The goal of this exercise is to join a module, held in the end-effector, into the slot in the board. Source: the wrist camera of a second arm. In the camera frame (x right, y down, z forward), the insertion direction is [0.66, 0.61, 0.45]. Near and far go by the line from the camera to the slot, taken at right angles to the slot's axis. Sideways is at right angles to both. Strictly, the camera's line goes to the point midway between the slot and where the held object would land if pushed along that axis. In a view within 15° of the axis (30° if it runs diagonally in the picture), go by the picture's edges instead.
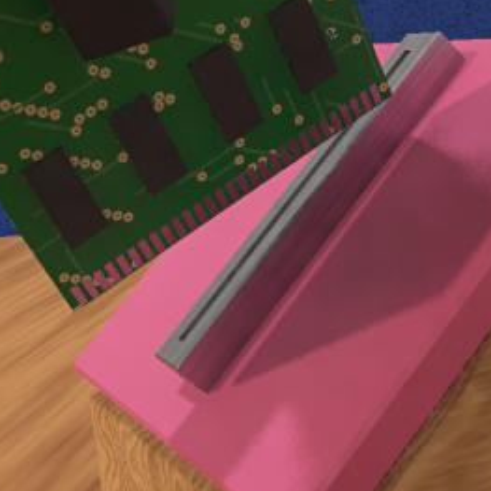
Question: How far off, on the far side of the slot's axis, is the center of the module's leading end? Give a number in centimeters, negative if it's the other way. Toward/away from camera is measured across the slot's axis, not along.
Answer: -0.6
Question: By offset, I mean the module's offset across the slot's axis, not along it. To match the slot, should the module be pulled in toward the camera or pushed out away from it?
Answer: Pushed out
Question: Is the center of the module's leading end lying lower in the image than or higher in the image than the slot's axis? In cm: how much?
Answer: 0.7 cm lower
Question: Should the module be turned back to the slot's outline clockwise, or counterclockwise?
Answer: counterclockwise
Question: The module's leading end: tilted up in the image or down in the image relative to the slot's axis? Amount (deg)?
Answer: 17° down
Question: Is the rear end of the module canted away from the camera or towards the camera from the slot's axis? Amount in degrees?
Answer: 16° towards
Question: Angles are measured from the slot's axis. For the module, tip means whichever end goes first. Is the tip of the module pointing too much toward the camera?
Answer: No
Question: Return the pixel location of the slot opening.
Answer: (297, 191)
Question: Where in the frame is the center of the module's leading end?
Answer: (237, 198)
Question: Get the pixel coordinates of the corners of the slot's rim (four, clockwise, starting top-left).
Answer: (403, 51), (410, 51), (183, 340), (179, 337)
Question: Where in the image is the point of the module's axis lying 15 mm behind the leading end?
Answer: (198, 123)
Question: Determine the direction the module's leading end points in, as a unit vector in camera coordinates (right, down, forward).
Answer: [0.31, 0.70, 0.64]
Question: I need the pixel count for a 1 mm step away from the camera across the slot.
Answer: 2.2
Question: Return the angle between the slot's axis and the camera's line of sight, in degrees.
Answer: 69
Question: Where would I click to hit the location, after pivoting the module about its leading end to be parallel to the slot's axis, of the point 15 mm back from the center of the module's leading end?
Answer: (166, 135)
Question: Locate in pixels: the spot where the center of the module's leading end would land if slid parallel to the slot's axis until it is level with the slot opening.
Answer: (276, 233)
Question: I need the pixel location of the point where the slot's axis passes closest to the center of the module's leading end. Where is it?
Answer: (259, 156)
